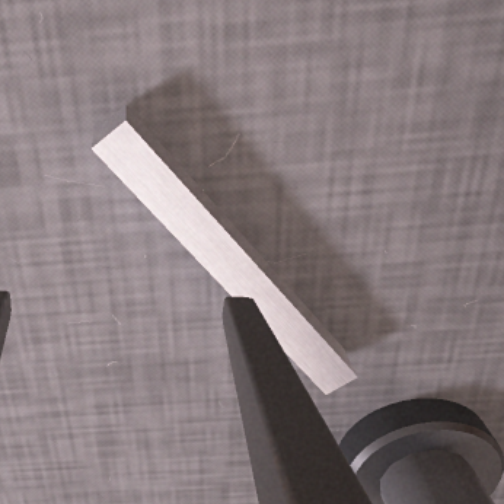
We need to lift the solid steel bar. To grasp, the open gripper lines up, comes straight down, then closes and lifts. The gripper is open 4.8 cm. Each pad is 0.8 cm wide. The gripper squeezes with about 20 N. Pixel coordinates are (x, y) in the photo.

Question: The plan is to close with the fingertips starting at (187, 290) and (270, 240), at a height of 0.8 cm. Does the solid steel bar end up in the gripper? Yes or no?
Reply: Yes
